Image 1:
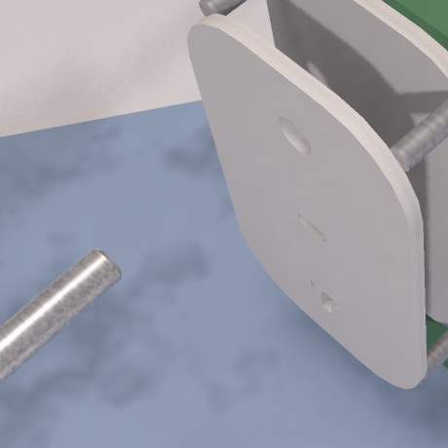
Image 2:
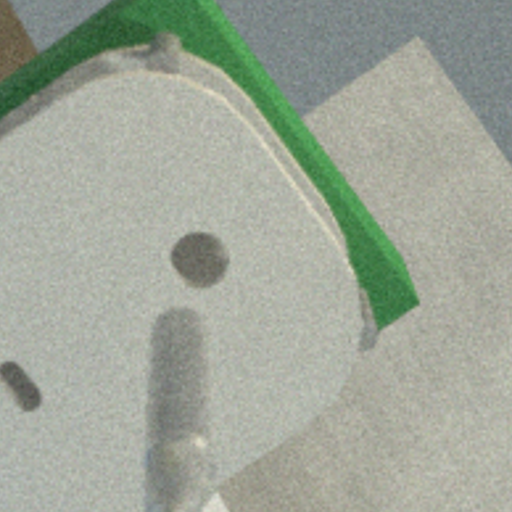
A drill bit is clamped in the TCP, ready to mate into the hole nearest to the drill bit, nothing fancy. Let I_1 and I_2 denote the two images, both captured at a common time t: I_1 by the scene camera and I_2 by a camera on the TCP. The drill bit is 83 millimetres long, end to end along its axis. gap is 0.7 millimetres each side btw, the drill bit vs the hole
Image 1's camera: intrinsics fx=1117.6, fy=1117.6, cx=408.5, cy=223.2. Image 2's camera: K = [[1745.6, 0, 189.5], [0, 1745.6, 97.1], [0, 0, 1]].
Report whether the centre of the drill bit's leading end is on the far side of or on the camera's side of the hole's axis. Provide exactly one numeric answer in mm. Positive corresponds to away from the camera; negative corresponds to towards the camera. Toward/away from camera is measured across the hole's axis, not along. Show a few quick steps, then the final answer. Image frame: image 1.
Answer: Image 1: leading end at (110, 261), hole at (294, 135)
Image 2: leading end at (180, 333), hole at (199, 260)
Let g be the gap along the axis, d the offset away from image 1's camera, and s the offset downward in image 1
s ≈ -3.3 mm
In image 1 it looks 38.9 mm out along the axis: 0.94 g + 0.34 d = 38.9
In image 2 it looks -2.3 mm across the axis (right is positive): -1.0 d + 0.07 s = -2.3
Solving: g = 40.6 mm, d = 2.1 mm
Answer: 2.1
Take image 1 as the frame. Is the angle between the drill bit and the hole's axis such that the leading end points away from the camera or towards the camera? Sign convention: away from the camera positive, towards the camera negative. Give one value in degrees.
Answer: 0
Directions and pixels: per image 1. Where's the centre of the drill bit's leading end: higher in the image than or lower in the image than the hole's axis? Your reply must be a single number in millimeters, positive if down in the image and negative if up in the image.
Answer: -3.3
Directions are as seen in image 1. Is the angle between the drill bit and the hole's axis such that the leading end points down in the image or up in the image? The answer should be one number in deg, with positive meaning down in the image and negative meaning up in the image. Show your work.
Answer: Leading end at (110, 261)
20 mm back along its center line: (19, 339)
If it were straight, that would be at (16, 336)
The difference has a component of 4.2 px down in the image
At about 6.0 px/mm, that's 4.2 / 6.0 = 0.7 mm
Its tail end leans asin(0.7 / 20) = 2° that way, so its leading end points up in the image
Answer: -2
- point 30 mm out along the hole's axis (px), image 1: (170, 236)
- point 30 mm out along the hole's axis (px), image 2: (199, 328)
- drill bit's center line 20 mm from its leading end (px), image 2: (180, 399)
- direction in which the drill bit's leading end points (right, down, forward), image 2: [0.00, -0.23, 0.97]
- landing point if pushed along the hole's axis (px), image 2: (184, 239)
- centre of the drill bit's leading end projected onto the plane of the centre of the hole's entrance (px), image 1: (280, 124)
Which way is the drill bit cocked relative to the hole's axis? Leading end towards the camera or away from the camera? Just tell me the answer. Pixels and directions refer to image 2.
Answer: towards
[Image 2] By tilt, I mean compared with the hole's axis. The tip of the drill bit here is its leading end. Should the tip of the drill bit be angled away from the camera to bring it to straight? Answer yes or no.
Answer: yes
